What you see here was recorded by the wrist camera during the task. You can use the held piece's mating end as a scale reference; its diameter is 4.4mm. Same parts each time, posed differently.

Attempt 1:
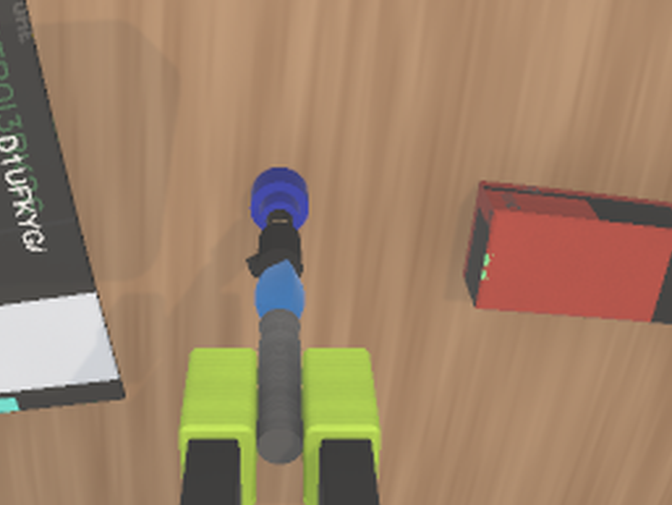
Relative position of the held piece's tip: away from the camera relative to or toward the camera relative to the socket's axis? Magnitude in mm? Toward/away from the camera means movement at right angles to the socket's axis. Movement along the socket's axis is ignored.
0 mm
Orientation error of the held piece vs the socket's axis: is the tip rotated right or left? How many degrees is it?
0 degrees
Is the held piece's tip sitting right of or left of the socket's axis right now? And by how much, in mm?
0 mm
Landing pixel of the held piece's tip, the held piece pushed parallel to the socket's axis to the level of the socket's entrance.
(279, 221)
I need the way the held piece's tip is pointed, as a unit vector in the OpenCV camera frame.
[0.00, -0.58, 0.81]

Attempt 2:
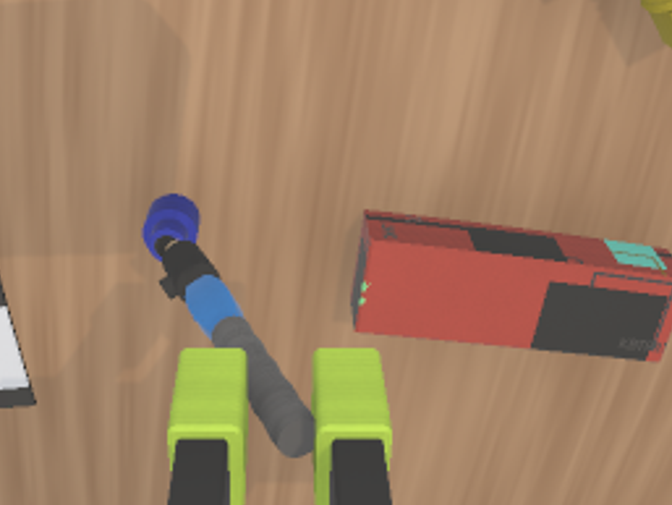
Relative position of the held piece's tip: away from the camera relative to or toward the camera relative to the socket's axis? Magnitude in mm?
Toward, 7 mm
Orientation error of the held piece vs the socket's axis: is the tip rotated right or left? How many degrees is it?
Left, 18 degrees
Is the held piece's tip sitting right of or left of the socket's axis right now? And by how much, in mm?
Right, 2 mm
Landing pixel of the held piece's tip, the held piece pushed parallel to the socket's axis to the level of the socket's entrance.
(183, 218)
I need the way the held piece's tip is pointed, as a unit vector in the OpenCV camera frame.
[-0.34, -0.50, 0.80]

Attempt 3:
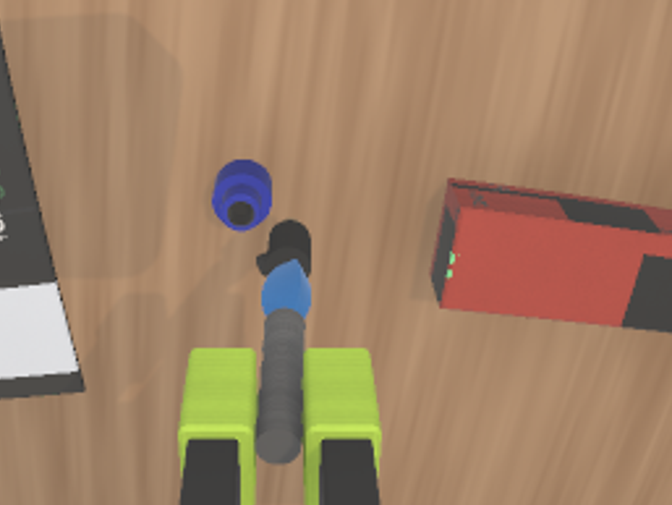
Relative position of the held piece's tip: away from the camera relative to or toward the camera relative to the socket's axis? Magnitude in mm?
Away, 2 mm
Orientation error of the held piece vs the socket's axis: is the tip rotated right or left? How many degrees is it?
Right, 2 degrees
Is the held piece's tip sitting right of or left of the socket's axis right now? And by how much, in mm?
Right, 10 mm
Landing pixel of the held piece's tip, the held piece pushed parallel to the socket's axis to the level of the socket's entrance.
(290, 225)
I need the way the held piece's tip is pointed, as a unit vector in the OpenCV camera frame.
[0.03, -0.59, 0.81]

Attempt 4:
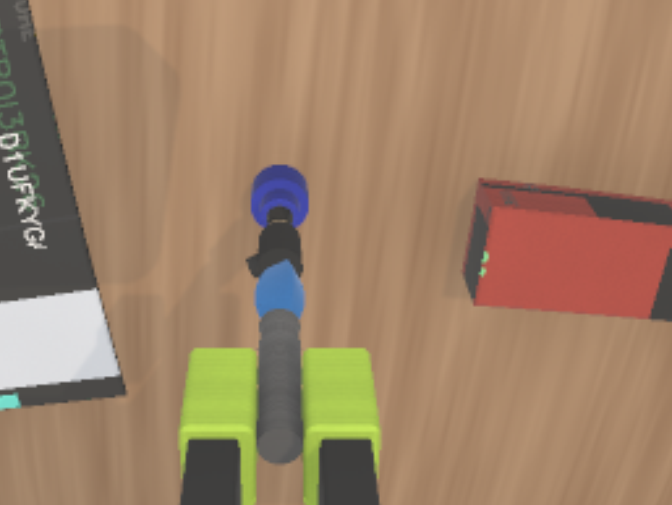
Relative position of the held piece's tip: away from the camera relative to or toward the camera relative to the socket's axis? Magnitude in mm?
0 mm
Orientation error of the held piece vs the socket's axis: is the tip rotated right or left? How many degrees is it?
0 degrees
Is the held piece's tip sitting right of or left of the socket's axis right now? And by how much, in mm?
0 mm
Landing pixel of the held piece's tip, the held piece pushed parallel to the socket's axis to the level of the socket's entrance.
(279, 218)
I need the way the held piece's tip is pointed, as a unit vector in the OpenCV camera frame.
[0.00, -0.58, 0.81]

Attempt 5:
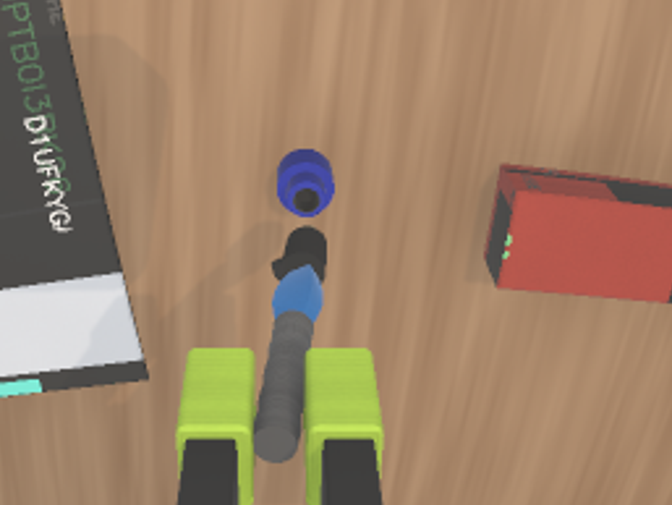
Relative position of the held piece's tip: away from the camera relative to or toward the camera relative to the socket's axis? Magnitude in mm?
Away, 3 mm
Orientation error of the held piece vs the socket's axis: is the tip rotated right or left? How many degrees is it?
Right, 5 degrees
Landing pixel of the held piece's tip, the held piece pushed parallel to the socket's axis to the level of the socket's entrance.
(307, 216)
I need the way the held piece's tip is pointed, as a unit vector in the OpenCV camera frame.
[0.09, -0.56, 0.82]

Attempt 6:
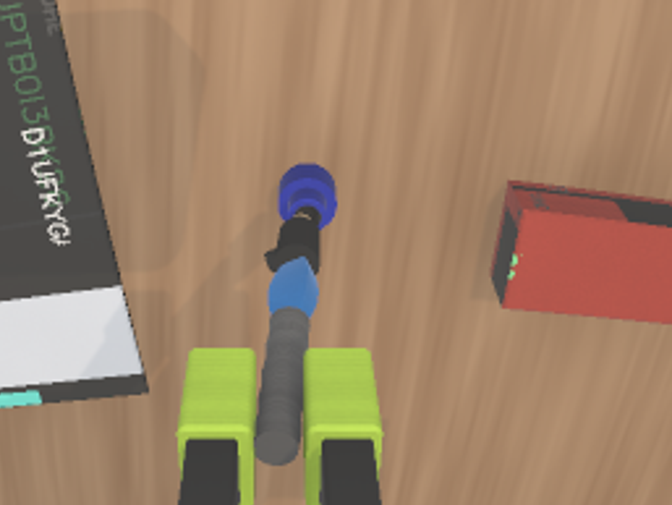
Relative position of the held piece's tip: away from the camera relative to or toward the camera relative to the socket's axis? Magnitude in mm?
0 mm
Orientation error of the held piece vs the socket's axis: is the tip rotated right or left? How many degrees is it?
Right, 3 degrees
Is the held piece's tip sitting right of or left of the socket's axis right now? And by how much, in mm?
Left, 1 mm
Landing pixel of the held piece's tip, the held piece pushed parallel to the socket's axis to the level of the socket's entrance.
(301, 216)
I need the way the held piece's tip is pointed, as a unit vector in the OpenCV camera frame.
[0.07, -0.60, 0.80]

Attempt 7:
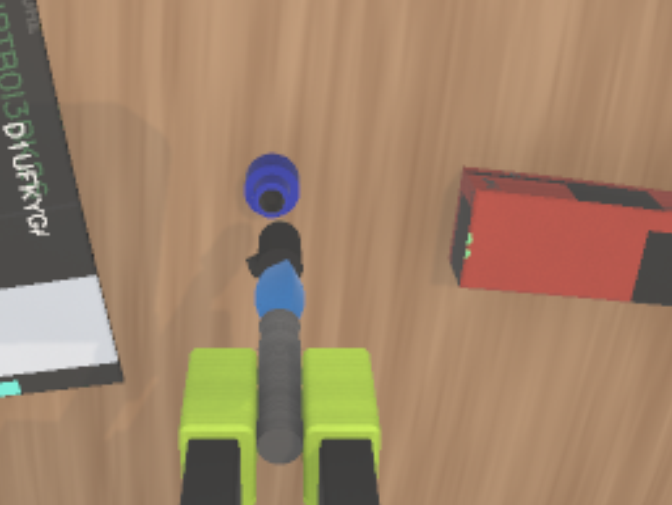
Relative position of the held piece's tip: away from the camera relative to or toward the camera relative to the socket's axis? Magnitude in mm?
0 mm
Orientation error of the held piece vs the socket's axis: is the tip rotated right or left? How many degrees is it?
0 degrees
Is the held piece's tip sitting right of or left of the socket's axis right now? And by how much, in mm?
Right, 2 mm
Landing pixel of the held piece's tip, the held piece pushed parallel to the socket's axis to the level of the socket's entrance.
(280, 202)
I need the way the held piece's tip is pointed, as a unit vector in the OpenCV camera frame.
[0.00, -0.58, 0.81]

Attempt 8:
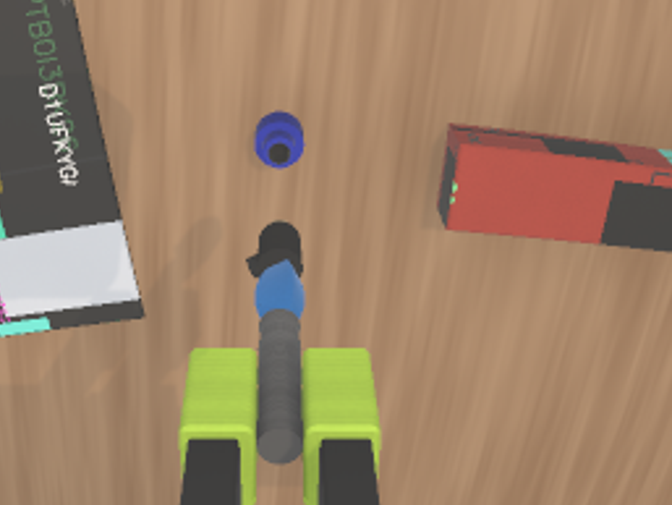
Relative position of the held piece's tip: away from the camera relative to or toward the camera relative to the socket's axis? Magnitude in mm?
0 mm
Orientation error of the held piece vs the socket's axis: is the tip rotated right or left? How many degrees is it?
0 degrees
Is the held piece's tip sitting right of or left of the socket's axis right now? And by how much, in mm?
0 mm
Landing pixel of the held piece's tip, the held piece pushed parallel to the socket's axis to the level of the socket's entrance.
(279, 153)
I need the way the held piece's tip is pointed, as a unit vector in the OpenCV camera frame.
[0.00, -0.58, 0.81]
